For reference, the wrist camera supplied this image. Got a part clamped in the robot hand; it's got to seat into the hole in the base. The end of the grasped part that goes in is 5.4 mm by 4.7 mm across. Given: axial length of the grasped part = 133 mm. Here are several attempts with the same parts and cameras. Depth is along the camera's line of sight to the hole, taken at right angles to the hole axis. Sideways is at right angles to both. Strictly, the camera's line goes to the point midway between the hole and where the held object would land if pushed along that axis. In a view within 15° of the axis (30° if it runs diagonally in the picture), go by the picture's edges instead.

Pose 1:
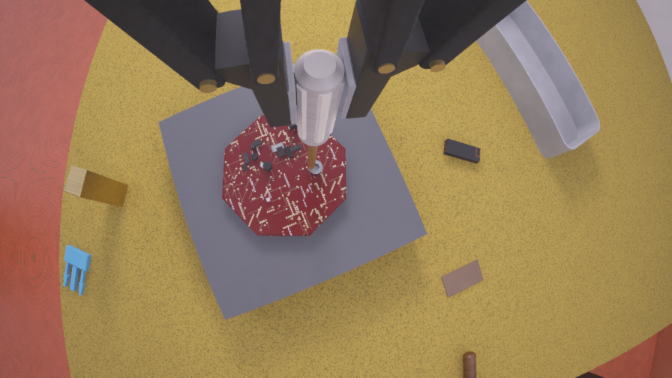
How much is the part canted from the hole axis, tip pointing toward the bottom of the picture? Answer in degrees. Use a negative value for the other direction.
0

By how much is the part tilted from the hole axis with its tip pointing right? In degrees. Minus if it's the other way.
0

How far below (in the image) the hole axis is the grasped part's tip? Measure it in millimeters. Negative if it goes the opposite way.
1.4

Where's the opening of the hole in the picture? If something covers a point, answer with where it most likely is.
x=315, y=167

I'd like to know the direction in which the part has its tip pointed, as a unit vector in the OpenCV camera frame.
[-0.09, 0.16, 0.98]

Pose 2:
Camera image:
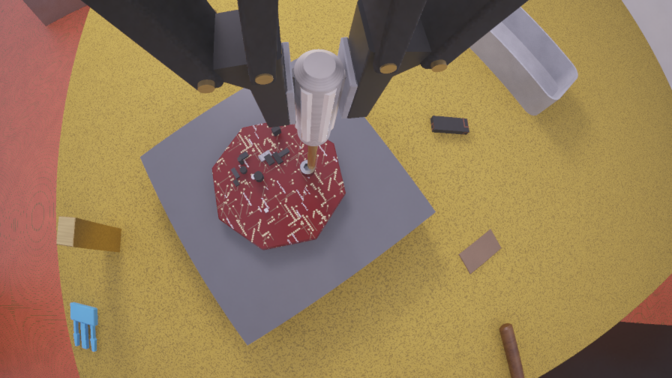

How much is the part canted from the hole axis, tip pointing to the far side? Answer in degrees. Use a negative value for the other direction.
4

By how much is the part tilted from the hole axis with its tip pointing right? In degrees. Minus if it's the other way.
-1

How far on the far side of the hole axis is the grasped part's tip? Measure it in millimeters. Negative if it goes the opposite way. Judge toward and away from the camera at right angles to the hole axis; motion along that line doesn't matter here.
0.4

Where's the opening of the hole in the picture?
x=307, y=167

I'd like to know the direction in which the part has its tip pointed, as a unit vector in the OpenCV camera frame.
[-0.09, 0.16, 0.98]

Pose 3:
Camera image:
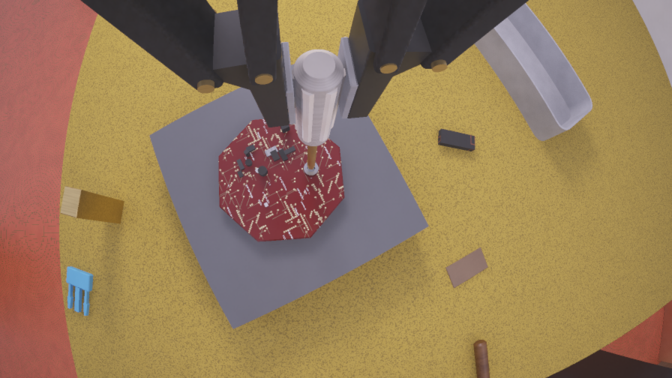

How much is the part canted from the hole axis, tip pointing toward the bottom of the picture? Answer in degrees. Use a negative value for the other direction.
0

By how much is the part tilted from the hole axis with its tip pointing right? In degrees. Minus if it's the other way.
0

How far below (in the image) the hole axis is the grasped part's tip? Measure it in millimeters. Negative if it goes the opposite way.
0.1

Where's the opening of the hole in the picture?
x=311, y=168

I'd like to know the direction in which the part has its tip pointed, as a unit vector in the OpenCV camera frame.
[-0.09, 0.16, 0.98]

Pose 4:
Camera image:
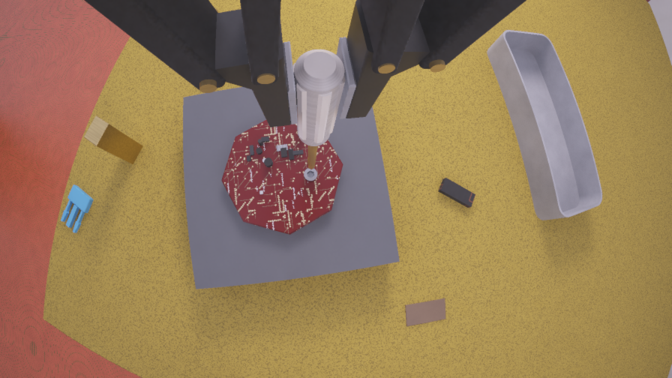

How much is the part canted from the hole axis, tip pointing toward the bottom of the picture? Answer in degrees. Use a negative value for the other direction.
0

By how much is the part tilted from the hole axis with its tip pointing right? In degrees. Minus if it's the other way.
0

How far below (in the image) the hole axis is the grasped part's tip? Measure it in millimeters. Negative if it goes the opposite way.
0.0

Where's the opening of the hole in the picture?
x=310, y=174

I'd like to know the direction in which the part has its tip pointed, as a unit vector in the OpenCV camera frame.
[-0.09, 0.16, 0.98]

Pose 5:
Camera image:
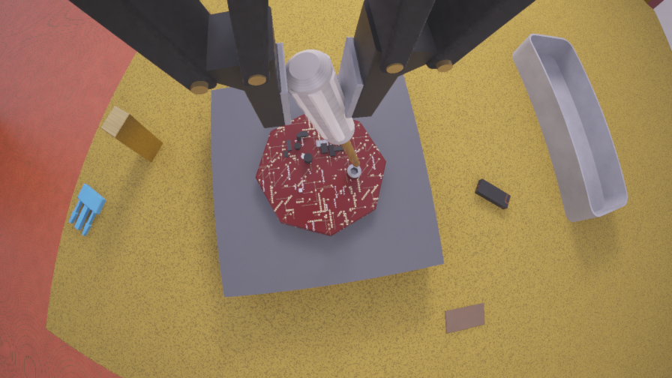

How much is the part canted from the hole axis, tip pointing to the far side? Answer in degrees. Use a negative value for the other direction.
10

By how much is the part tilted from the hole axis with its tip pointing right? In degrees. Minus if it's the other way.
12

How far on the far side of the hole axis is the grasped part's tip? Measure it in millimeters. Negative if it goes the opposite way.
1.1

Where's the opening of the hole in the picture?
x=354, y=170

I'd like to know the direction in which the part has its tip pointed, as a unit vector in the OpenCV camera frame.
[0.18, 0.15, 0.97]

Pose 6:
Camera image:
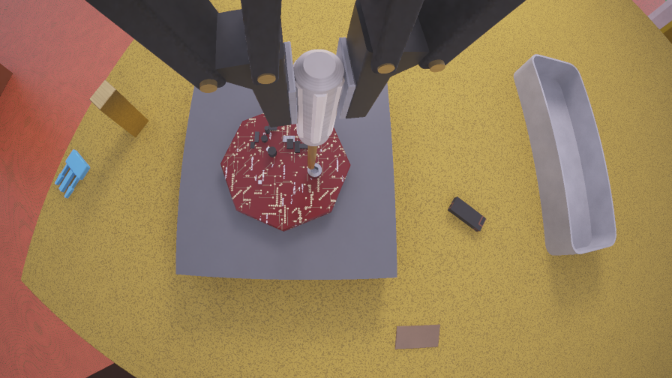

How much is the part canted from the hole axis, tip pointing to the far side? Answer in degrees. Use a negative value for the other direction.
2

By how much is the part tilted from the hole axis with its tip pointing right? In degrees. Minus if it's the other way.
0

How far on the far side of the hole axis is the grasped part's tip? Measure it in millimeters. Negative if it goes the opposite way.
-0.3

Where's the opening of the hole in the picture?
x=314, y=169

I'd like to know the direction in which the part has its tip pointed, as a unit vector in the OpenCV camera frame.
[-0.09, 0.16, 0.98]

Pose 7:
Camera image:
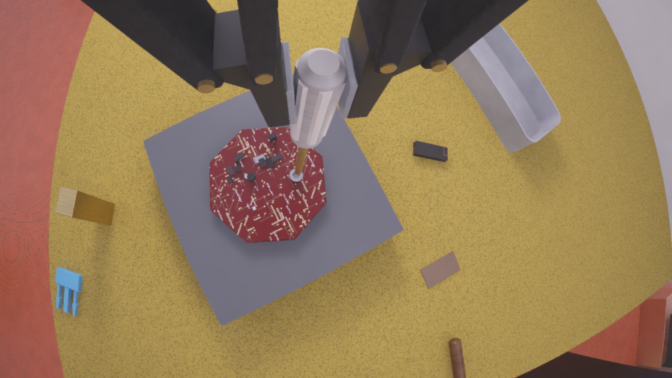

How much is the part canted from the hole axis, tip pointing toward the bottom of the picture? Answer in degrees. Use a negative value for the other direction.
0

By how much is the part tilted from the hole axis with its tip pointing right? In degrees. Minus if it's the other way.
0

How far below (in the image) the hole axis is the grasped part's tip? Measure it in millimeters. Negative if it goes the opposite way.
4.4

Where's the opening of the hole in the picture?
x=296, y=175

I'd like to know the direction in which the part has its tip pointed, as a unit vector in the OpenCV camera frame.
[-0.17, 0.20, 0.96]

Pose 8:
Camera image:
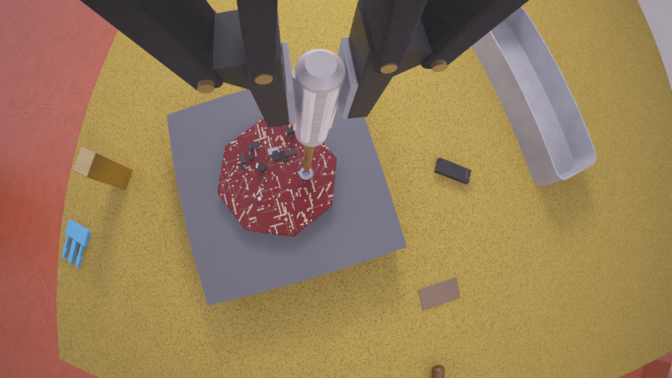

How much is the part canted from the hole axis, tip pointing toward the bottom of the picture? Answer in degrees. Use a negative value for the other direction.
1

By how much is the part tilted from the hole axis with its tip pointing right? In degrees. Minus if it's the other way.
-2

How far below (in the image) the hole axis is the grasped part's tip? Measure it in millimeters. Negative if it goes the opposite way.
1.4

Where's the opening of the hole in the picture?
x=306, y=173

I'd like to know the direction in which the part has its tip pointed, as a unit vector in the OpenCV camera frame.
[-0.12, 0.17, 0.98]
